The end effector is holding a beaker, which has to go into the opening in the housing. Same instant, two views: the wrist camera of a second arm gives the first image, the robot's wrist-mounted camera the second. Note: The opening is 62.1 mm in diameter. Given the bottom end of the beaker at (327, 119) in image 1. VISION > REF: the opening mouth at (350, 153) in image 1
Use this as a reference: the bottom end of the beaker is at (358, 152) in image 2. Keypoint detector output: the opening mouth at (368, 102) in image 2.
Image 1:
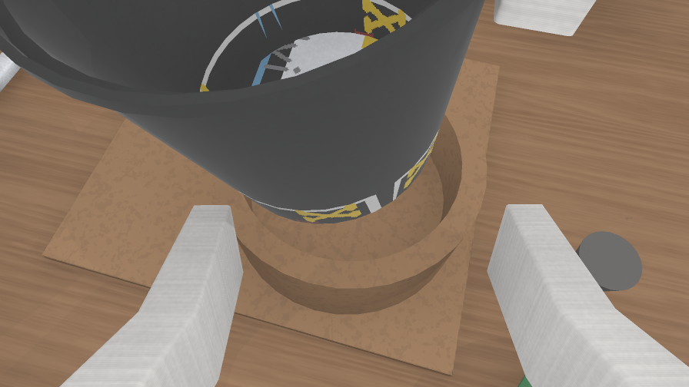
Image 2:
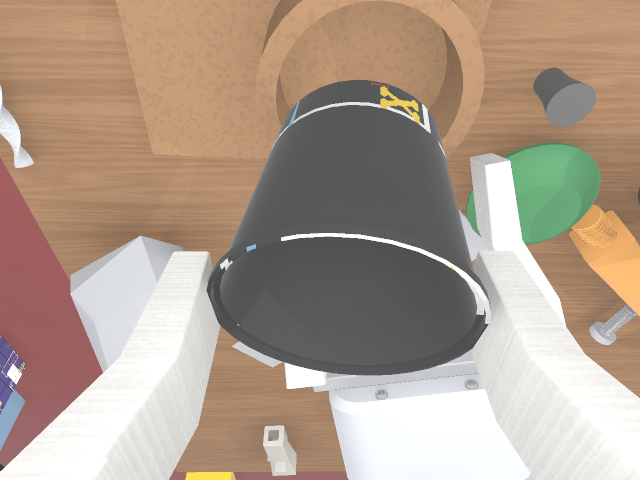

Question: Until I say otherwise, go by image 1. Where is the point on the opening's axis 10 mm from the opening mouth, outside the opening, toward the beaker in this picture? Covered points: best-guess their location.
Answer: (351, 133)
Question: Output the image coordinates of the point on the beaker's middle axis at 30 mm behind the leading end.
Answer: (296, 29)
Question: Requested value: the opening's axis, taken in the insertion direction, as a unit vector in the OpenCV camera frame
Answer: [-0.02, 0.44, 0.90]
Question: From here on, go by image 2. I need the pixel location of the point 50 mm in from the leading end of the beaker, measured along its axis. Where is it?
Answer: (346, 290)
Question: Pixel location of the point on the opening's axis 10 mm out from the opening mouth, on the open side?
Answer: (371, 117)
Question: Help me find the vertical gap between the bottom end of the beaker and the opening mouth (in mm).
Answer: 22 mm
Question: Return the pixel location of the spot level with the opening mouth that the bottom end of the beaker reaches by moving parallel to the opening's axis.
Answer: (353, 118)
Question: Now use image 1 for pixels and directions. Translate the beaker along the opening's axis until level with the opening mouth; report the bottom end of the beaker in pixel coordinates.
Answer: (328, 167)
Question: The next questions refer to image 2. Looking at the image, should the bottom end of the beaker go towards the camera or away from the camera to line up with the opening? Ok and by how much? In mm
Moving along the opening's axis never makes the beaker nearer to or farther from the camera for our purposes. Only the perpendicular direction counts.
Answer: Towards, 5 mm
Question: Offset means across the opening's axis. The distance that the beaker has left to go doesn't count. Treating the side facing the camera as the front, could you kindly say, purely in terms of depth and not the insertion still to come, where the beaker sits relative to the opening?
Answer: Behind it
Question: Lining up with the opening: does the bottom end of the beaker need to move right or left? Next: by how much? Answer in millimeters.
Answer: Right, 6 mm
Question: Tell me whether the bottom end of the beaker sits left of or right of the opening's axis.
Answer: Left
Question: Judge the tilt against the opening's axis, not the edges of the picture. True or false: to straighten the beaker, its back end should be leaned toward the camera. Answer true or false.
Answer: true
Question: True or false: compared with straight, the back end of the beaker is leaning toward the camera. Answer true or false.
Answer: false
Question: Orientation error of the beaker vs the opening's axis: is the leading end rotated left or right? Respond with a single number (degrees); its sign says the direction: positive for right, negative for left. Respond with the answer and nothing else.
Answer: +9
